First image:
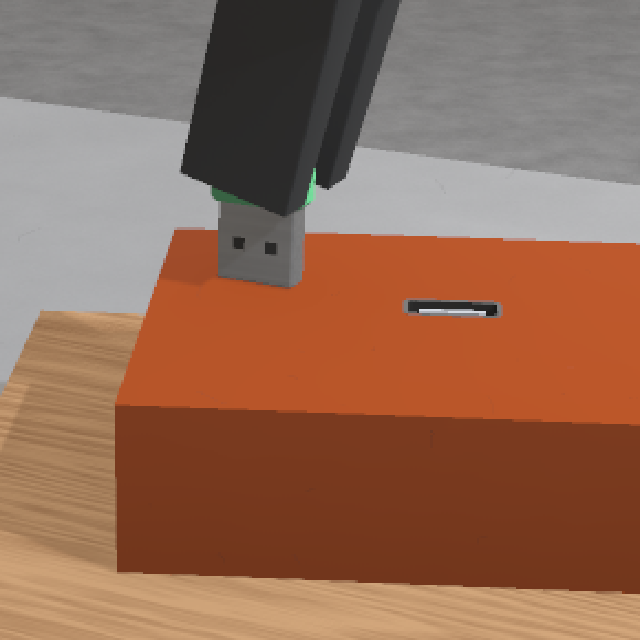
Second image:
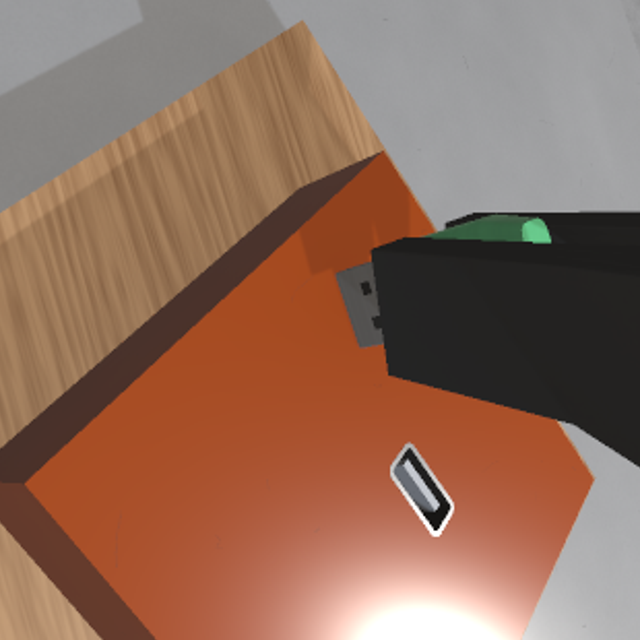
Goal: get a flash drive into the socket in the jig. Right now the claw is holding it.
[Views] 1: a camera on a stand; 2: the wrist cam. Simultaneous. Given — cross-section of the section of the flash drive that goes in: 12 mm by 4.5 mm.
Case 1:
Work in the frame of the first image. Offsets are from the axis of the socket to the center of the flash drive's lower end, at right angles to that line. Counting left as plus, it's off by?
28 mm

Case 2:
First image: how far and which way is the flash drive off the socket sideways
28 mm left

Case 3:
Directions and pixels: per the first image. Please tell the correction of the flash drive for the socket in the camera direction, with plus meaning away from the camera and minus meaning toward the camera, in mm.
-10 mm
